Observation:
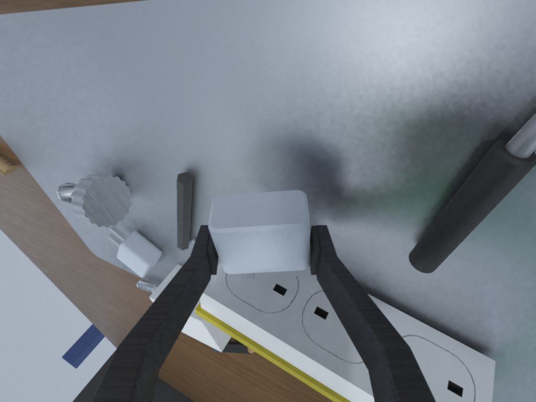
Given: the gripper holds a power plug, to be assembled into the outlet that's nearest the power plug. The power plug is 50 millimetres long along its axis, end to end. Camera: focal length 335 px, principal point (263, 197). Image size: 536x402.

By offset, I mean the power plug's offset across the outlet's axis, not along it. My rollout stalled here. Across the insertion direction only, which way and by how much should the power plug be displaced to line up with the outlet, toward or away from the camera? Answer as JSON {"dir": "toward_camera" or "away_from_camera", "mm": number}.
{"dir": "away_from_camera", "mm": 3.5}
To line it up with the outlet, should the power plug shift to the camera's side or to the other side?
the other side
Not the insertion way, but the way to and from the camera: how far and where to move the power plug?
3.5 mm farther from the camera
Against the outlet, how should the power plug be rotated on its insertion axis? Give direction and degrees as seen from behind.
Clockwise 29°
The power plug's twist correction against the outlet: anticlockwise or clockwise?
The twist correction is clockwise.
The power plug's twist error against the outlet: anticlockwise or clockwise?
The twist error is anticlockwise.
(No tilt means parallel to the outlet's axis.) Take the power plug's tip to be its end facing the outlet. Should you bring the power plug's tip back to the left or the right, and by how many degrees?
The left, 12°
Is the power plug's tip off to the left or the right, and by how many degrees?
The right, 12°
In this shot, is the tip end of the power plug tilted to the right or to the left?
It's tilted to the right.
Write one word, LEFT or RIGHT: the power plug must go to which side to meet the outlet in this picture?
LEFT
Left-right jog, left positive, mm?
3.5 mm
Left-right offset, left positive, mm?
-3.5 mm
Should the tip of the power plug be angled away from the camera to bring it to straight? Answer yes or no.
yes
